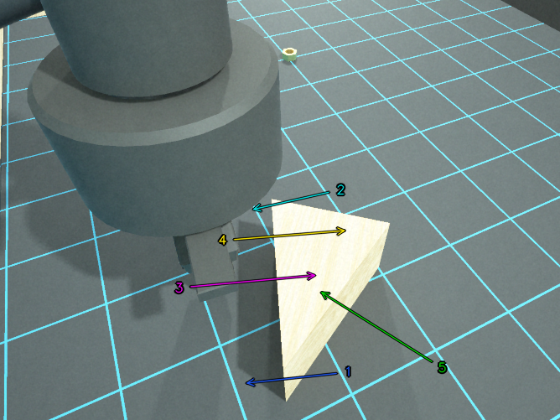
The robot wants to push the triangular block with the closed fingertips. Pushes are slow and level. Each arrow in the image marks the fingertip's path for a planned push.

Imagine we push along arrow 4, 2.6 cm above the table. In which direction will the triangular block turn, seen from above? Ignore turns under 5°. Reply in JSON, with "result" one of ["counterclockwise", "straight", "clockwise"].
{"result": "clockwise"}
